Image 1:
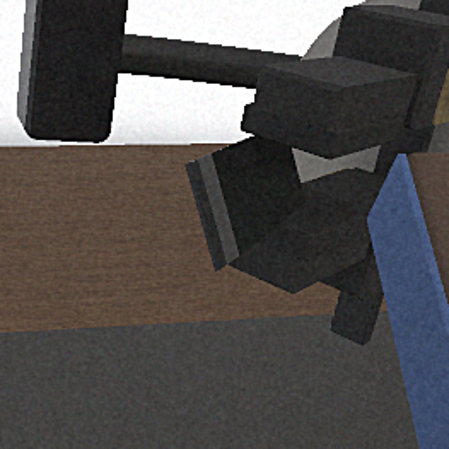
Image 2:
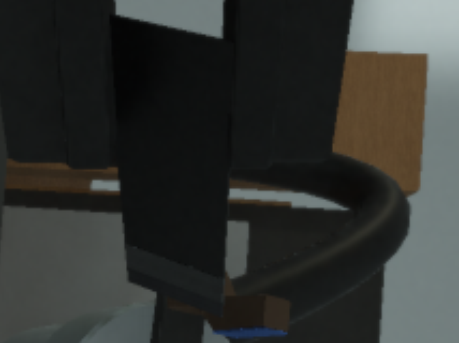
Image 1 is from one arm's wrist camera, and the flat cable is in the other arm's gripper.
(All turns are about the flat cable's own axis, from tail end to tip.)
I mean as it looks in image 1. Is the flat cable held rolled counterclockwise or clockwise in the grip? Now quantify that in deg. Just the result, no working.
Counterclockwise, 29°
